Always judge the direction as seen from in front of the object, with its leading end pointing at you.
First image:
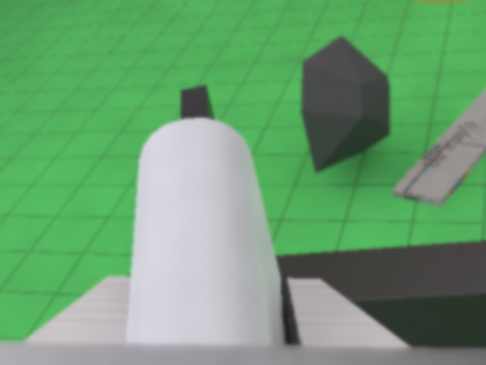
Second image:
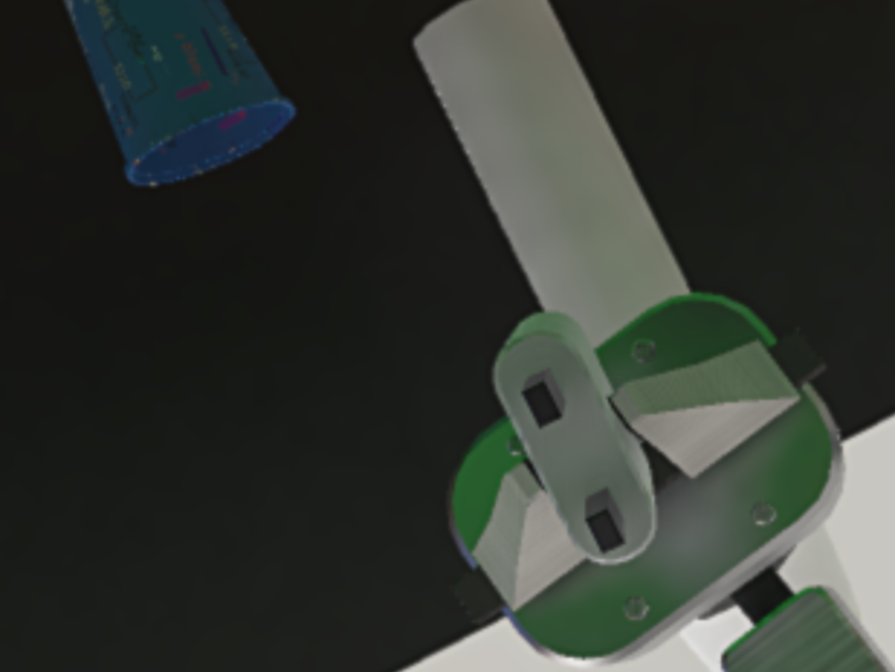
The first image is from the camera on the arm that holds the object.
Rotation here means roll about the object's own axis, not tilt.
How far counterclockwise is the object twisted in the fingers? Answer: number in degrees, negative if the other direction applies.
-11
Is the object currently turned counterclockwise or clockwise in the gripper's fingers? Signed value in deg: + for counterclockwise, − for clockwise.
-11
